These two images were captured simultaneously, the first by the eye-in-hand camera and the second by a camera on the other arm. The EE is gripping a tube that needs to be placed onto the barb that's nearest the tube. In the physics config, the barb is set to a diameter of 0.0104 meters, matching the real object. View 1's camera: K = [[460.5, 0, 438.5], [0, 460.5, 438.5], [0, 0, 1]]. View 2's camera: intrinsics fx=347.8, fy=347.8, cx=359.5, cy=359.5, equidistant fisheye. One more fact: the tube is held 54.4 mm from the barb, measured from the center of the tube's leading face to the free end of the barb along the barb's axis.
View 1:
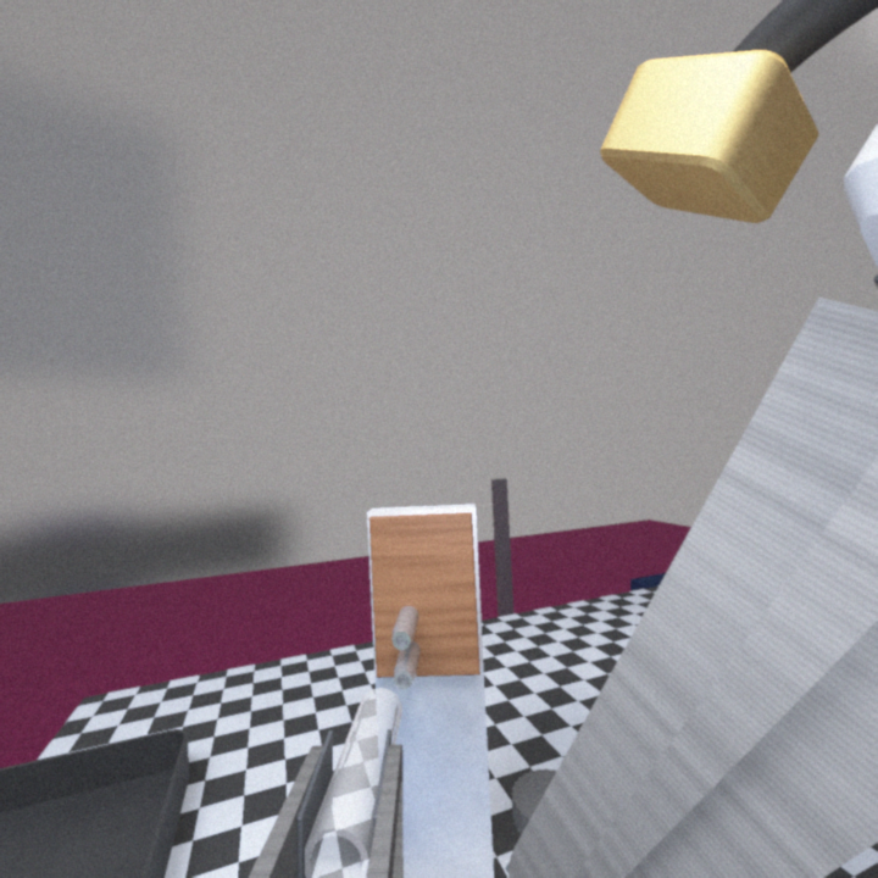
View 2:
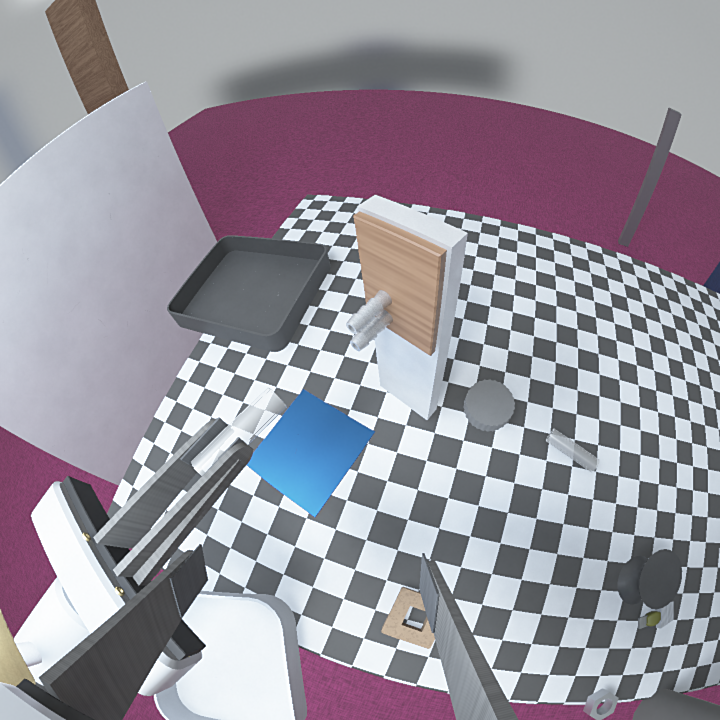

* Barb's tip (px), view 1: (401, 640)
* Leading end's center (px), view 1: (381, 708)
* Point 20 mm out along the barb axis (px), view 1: (395, 662)
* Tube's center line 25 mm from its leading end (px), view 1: (365, 763)
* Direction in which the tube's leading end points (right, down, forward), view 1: [0.05, 0.01, 1.00]
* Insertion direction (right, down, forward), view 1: [0.05, 0.01, 1.00]
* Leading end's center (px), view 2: (277, 397)
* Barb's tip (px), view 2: (351, 328)
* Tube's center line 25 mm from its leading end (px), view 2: (241, 431)
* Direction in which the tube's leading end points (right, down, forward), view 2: [0.67, -0.66, 0.33]
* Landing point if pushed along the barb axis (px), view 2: (351, 327)
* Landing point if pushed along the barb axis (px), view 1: (402, 637)
